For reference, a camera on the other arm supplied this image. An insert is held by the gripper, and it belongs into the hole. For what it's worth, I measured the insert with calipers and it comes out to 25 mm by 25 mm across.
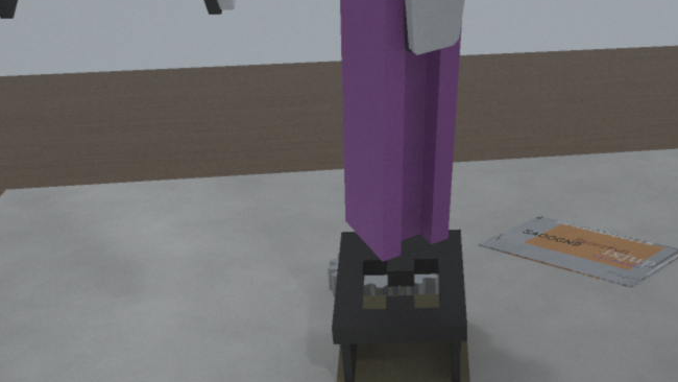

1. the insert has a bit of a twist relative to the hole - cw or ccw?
ccw

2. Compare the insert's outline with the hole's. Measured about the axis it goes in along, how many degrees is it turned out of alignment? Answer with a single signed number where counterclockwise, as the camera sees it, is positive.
+32 degrees

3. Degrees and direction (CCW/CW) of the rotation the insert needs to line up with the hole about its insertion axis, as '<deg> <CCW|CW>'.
32 CW

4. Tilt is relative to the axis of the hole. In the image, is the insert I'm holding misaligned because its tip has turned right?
No

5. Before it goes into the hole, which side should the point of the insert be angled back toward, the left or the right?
It should be angled back toward the right.
